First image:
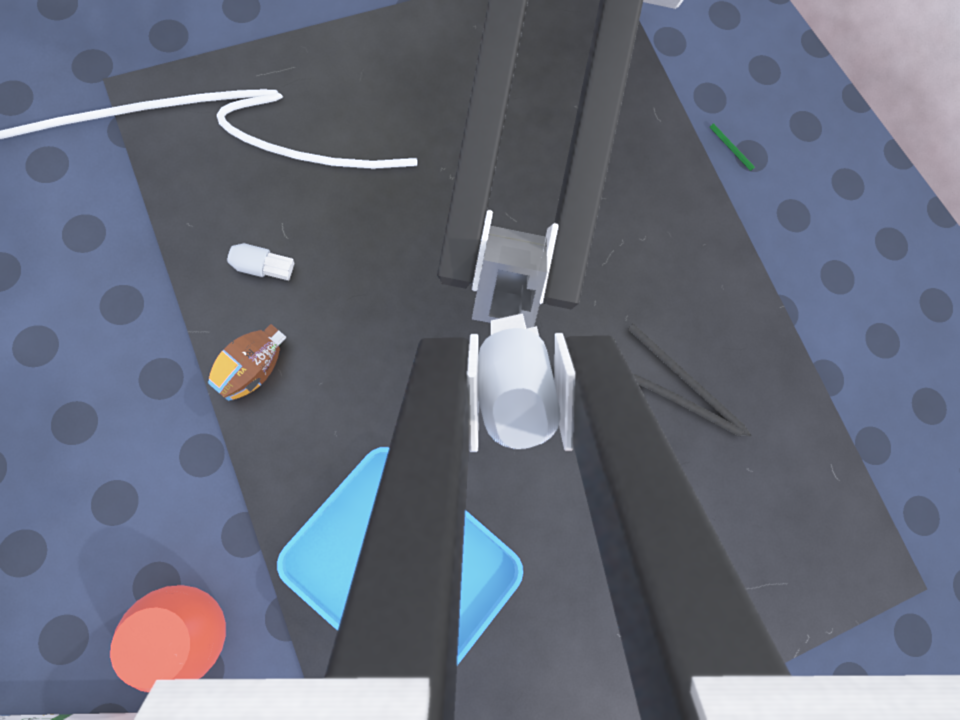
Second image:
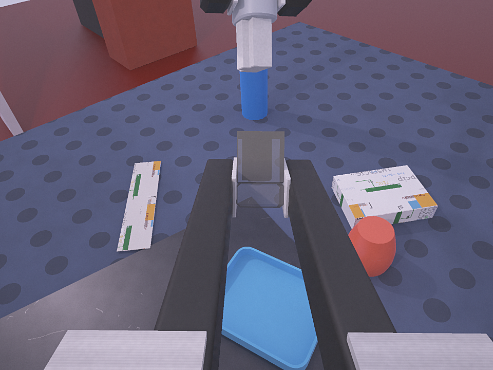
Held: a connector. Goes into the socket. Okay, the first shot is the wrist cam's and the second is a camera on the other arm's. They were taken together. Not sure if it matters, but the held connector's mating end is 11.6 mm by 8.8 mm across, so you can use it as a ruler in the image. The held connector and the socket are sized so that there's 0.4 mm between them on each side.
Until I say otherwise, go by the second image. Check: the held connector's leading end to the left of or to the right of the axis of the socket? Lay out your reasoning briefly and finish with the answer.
Tip at (255, 69), socket at (259, 135)
Gap along the axis ≈ 22.2 mm
Pushed straight in, it lands at (254, 135)
Its miss has a component of 5.1 px to the left
Scale that way ≈ 2.98 px/mm
Offset = 5.1 / 2.98 = 1.7 mm
Answer: left
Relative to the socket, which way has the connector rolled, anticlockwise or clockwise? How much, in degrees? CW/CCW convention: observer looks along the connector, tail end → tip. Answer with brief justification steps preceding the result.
Across its tip, its midline runs from (243, 69) to (266, 70)
Matched to the socket, that would run from (242, 69) to (268, 69)
So it's rolled about 24° anticlockwise
Answer: 24° anticlockwise
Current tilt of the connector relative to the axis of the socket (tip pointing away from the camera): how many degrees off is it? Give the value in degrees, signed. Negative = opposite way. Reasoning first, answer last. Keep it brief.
Tip at (255, 69)
20 mm back along its center line: (254, 6)
If it were straight, that would be at (255, 11)
The difference has a component of 5.8 px nearer to the camera
At about 1.57 px/mm, that's 5.8 / 1.57 = 3.7 mm
Its tail end leans asin(3.7 / 20) = 11° that way, so its tip points further from the camera
Answer: +11
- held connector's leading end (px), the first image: (512, 343)
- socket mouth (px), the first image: (508, 296)
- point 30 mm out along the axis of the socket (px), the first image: (502, 362)
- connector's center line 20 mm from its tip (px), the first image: (516, 379)
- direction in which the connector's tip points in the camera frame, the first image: [0.01, -0.35, 0.94]
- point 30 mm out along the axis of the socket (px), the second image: (260, 47)
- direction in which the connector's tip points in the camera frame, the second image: [0.02, 0.99, 0.15]
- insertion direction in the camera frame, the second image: [-0.01, 1.00, -0.03]
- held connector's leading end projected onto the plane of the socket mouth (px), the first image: (516, 296)
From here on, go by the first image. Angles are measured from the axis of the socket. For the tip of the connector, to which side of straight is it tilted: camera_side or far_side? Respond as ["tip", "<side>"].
["tip", "far_side"]
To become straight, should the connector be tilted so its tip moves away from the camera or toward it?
It should be tilted so its tip moves toward the camera.
